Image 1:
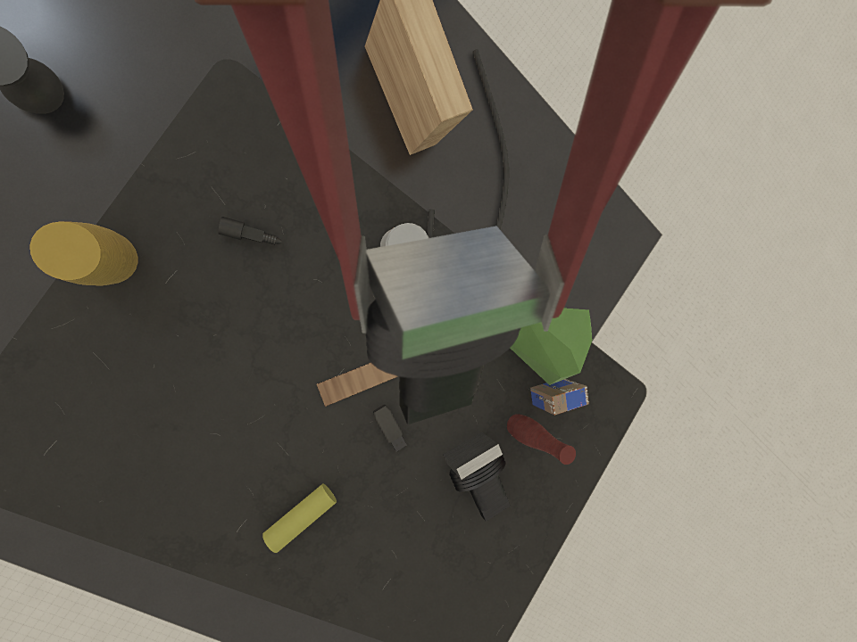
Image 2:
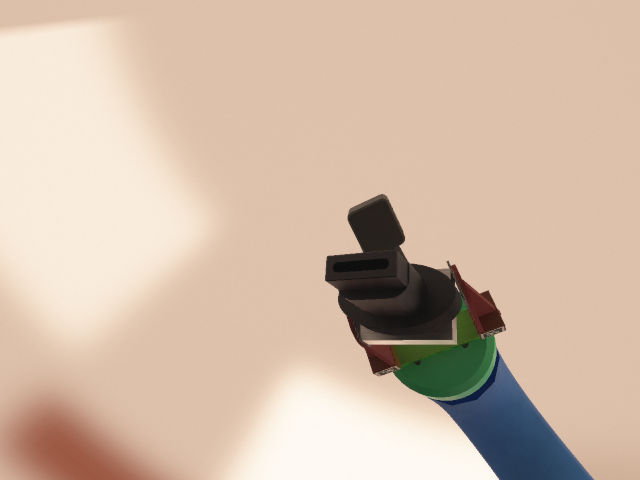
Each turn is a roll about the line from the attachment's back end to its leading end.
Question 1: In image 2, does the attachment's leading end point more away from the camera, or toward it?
toward
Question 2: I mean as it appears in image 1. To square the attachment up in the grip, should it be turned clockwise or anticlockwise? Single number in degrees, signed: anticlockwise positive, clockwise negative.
-20.7
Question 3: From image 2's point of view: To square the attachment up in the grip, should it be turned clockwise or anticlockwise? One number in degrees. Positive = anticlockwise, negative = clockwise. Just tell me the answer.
20.7
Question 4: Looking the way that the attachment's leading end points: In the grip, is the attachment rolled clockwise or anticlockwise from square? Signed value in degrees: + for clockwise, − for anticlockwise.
-20.7
